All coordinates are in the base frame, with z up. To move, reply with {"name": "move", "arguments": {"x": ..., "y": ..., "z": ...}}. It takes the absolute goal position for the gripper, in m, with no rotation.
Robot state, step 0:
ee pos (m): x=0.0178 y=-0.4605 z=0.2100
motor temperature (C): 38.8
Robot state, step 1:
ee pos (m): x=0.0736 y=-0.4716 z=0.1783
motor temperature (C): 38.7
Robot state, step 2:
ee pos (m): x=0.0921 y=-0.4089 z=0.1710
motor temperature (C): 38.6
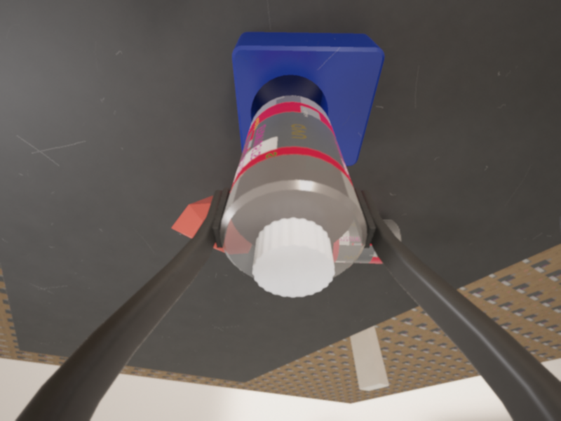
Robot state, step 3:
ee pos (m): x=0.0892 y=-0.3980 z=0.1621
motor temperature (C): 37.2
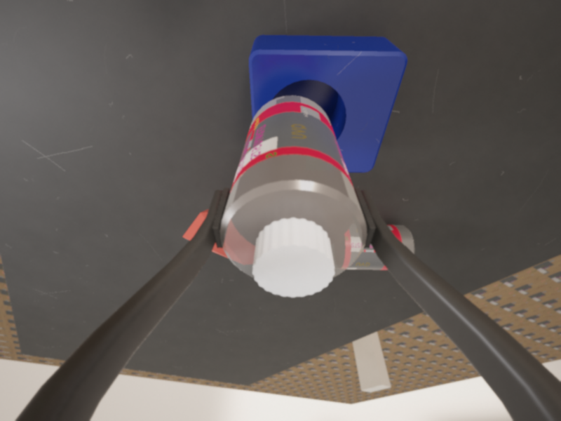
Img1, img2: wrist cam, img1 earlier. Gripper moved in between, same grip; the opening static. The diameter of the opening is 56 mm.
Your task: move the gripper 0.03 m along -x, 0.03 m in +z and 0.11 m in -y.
{"name": "move", "arguments": {"x": 0.0592, "y": -0.5080, "z": 0.1921}}
